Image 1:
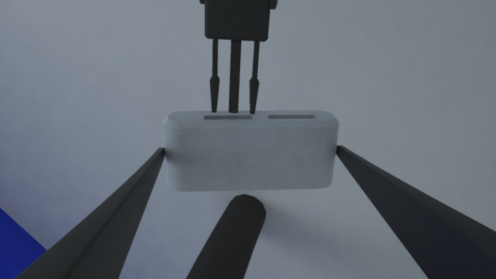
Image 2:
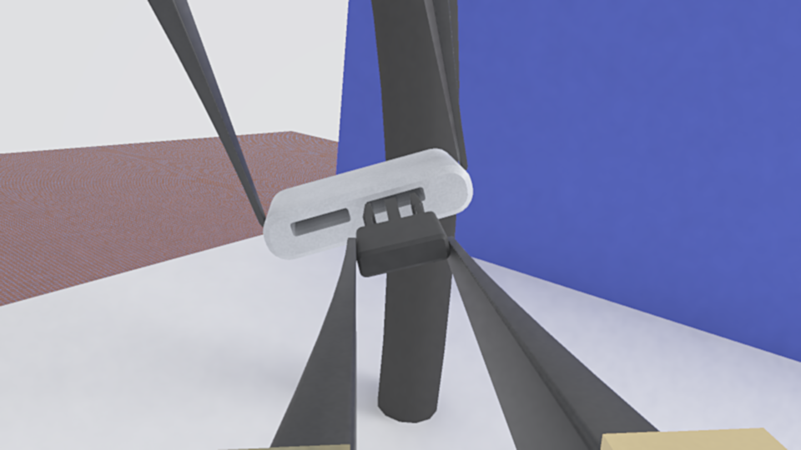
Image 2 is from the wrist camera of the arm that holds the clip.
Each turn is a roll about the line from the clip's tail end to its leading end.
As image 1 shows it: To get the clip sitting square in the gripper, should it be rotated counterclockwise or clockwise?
Clockwise

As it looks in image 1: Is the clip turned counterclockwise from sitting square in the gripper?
Yes

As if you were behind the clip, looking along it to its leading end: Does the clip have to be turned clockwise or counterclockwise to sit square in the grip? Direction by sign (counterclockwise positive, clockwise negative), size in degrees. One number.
-13
